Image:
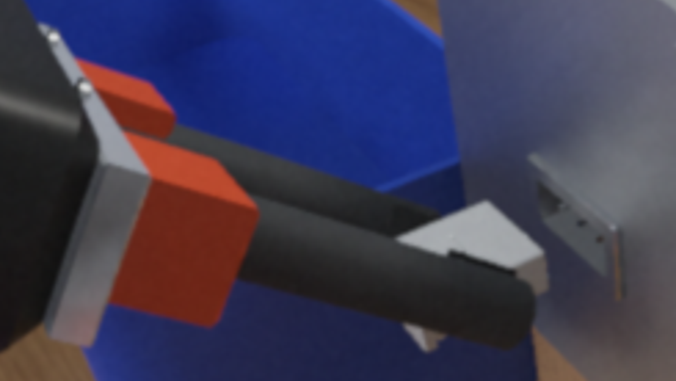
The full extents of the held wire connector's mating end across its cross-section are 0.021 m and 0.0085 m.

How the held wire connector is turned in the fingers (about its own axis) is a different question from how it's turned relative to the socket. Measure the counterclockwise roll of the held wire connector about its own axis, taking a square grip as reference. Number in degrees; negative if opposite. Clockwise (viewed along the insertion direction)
-6
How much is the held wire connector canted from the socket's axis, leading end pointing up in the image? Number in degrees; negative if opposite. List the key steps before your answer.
Leading end at (517, 244)
10 mm back along its center line: (468, 265)
If it were straight, that would be at (468, 265)
The difference has a component of 0.0 px down in the image
At about 5.71 px/mm, that's 0.0 / 5.71 = 0.0 mm
Its back end leans asin(0.0 / 10) = 0° that way
So: 0
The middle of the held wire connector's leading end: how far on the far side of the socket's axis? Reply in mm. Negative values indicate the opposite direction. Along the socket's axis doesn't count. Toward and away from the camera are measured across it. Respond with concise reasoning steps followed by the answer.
Leading end at (517, 244), socket at (570, 227)
Gap along the axis ≈ 6.0 mm
Pushed straight in, it lands at (546, 232)
Its miss has a component of 24.5 px away from the camera
Scale that way ≈ 2.2 px/mm
Offset = 24.5 / 2.2 = 11.1 mm
So: 11.1
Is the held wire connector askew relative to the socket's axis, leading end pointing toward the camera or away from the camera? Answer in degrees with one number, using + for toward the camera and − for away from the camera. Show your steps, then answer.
If it were straight, the held wire connector would be seen about 69° from end-on
It's seen about 69° from end-on
Its back end leans 69 - 69 = 0°
So: 0
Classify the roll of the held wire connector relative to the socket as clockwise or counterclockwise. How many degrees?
counterclockwise, 2 degrees
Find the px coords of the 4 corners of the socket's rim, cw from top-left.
(536, 178), (603, 235), (606, 278), (540, 219)
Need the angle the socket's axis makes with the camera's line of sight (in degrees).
67 degrees
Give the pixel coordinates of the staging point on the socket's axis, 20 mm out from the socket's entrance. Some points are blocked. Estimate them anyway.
(468, 271)
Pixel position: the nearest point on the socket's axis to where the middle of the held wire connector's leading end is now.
(540, 240)
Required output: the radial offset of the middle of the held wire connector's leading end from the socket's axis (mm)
11.2 mm
